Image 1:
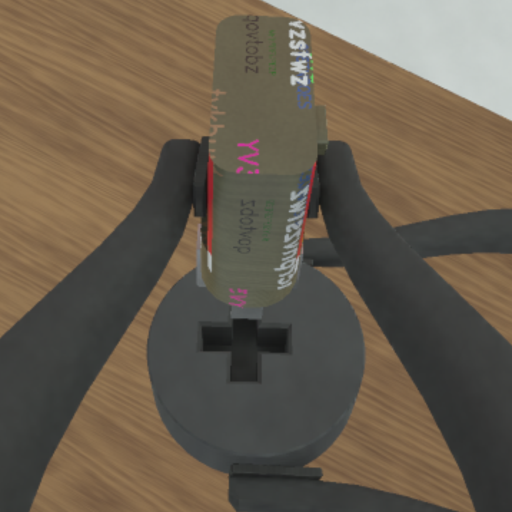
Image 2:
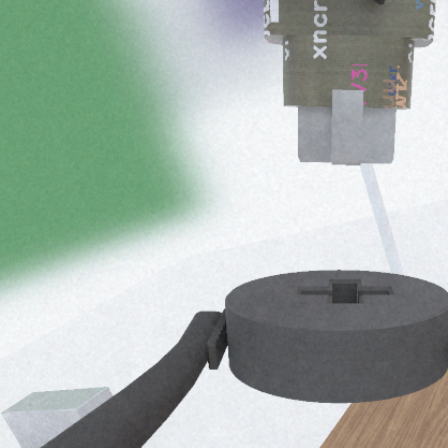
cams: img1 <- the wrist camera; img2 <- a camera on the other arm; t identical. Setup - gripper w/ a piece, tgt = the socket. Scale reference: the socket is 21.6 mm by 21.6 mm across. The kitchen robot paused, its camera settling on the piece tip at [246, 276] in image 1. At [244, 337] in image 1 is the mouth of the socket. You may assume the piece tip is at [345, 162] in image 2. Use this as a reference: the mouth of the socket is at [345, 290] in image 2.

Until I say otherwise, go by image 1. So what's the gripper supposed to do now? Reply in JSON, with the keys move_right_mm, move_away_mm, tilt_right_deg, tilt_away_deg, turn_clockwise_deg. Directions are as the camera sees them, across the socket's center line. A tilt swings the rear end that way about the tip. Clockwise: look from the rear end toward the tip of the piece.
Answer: {"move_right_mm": -0.1, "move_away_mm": 0.0, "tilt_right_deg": -2, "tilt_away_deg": -1, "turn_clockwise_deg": 0}
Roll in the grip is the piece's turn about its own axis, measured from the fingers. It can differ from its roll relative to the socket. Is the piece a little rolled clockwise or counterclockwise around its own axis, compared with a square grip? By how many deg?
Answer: 0.0 degrees
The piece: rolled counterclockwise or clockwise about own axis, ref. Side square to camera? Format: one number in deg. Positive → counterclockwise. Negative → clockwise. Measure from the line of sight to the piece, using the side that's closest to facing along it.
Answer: 3.5
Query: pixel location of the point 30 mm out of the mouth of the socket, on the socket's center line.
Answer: [246, 276]
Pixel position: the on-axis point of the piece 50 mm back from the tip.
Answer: [260, 118]
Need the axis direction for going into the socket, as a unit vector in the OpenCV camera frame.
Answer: [-0.02, 0.63, 0.78]
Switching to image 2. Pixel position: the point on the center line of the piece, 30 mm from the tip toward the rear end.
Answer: [349, 13]
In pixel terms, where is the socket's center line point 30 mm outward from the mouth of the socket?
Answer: [345, 162]
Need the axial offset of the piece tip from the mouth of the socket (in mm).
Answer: 30.1 mm
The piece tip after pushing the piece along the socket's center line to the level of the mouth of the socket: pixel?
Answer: [345, 290]
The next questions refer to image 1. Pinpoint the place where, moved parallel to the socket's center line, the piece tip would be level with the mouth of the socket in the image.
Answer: [245, 337]
